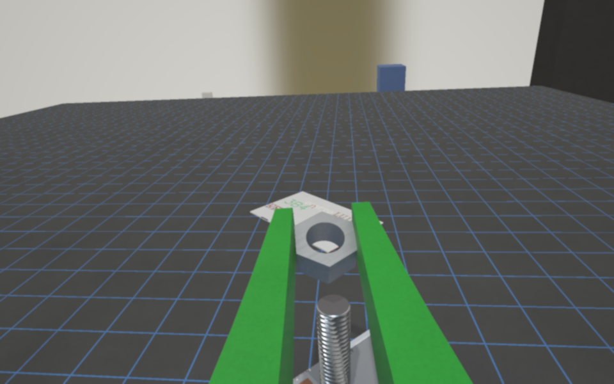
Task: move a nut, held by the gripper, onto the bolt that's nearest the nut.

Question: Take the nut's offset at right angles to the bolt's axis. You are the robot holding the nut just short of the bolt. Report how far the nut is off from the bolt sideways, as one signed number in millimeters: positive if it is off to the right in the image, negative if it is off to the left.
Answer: -2.1 mm
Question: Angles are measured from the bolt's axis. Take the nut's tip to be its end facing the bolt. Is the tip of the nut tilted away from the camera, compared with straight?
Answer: Yes
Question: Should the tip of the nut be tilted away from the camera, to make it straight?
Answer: No
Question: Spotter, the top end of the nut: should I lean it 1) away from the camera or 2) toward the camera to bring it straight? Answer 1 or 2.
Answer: 1
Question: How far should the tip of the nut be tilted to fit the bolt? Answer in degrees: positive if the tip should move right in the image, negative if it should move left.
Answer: +3°
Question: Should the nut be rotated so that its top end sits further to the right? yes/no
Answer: no
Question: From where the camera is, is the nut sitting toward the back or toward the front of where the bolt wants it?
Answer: back
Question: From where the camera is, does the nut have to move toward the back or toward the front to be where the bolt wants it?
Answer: front
